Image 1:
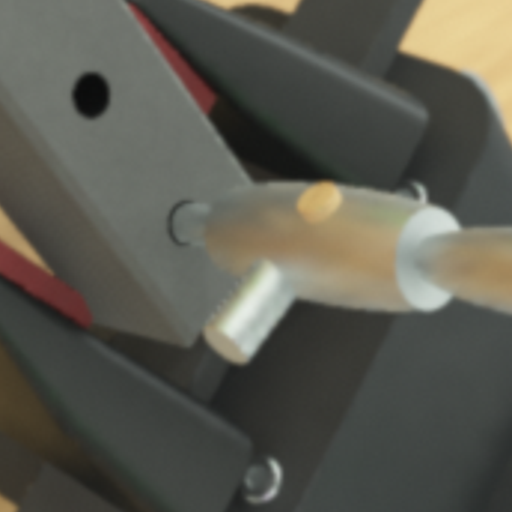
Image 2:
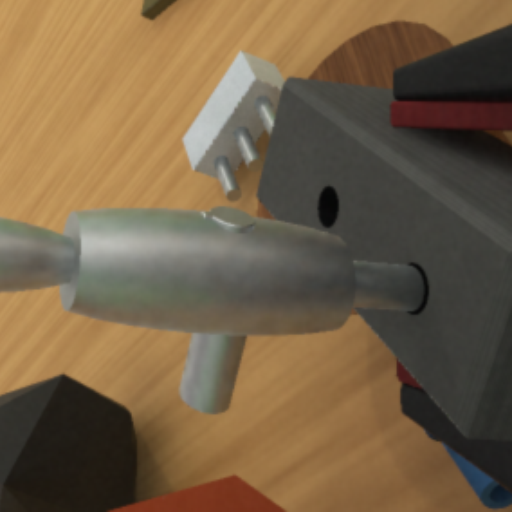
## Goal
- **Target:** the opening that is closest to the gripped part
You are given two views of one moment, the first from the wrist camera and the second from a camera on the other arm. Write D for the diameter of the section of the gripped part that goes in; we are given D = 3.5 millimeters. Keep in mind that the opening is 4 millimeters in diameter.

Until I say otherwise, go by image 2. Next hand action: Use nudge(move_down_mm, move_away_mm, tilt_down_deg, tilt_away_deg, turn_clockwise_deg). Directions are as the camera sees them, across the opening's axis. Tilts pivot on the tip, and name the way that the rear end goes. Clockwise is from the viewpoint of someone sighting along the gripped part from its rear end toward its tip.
nudge(0.0, 0.0, 0, 0, 0)
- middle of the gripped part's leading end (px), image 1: [186, 223]
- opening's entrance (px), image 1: [185, 223]
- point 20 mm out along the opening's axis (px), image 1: [352, 247]
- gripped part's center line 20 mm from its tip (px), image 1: [354, 247]
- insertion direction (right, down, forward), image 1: [-0.54, 0.00, 0.84]
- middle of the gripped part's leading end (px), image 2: [411, 288]
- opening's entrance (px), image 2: [413, 288]
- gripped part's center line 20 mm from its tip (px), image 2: [166, 268]
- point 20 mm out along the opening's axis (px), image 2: [168, 268]
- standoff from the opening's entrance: 0 mm
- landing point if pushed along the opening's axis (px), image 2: [413, 288]
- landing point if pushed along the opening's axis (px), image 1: [185, 223]
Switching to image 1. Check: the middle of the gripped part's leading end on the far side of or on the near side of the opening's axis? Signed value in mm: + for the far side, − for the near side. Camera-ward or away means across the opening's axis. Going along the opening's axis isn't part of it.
0
